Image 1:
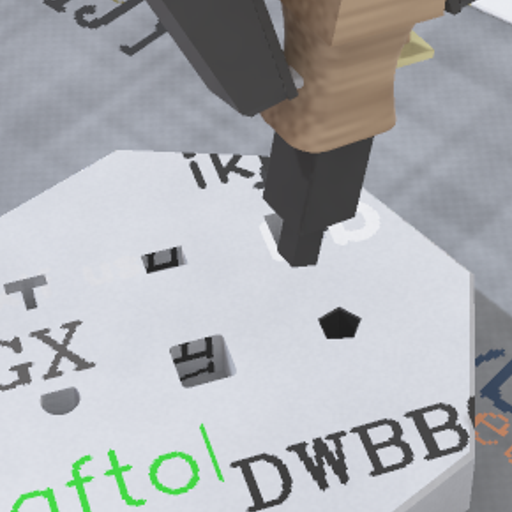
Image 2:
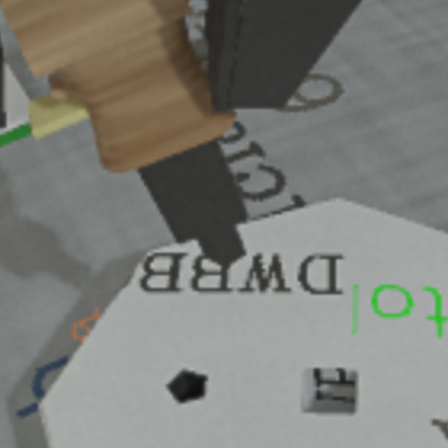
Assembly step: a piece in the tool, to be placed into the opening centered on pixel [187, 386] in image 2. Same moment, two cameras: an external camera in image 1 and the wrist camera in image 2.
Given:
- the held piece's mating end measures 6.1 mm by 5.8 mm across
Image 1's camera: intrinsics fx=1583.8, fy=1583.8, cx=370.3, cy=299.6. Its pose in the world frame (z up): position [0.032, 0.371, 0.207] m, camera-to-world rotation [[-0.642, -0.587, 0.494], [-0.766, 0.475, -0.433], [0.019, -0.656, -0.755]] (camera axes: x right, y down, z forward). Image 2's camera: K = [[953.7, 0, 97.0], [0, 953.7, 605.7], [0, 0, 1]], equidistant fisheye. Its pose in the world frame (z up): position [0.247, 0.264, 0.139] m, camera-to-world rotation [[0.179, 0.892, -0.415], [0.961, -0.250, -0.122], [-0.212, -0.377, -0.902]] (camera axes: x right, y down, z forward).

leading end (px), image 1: [298, 255]
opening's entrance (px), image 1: [339, 324]
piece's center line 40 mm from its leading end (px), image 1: [347, 21]
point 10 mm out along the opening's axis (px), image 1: [340, 282]
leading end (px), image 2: [227, 252]
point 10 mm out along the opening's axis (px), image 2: [179, 348]
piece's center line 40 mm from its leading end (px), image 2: [115, 33]
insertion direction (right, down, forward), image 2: [0.21, 0.38, 0.90]
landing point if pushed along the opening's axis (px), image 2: [243, 358]
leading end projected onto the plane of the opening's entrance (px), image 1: [301, 364]

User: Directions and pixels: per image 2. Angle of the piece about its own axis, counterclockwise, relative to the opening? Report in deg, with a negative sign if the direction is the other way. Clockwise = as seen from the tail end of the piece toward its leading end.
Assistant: 17

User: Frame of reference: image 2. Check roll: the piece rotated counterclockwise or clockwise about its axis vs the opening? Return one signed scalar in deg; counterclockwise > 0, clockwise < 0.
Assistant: 17

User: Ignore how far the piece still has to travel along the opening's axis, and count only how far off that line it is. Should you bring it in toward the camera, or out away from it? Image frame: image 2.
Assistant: In toward the camera

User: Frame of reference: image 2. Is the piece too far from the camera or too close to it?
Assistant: Too far from the camera, by 4 mm.

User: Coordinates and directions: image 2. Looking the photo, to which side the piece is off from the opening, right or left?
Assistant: Right

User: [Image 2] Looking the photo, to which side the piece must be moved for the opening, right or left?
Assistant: Left

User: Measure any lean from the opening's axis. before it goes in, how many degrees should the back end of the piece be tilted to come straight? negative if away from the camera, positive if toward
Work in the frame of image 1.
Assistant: +6°

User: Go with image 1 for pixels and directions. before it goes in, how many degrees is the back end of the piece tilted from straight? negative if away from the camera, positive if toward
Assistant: -6°
